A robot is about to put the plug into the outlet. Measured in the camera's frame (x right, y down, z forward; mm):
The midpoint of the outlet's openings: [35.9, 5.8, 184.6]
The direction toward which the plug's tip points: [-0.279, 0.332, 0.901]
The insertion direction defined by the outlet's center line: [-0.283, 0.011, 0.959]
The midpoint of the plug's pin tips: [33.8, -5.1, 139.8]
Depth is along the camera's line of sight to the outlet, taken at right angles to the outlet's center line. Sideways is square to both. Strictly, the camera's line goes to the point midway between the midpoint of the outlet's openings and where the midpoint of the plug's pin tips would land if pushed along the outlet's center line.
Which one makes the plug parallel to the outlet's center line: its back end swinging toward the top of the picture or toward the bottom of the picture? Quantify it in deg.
19 deg down
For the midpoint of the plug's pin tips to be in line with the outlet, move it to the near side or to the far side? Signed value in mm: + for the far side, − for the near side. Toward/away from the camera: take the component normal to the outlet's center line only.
+14.5
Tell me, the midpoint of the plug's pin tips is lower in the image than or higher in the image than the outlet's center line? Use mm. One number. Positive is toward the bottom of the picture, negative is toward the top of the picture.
-10.7
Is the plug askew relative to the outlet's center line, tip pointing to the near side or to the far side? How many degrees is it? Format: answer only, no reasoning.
1 deg to the near side
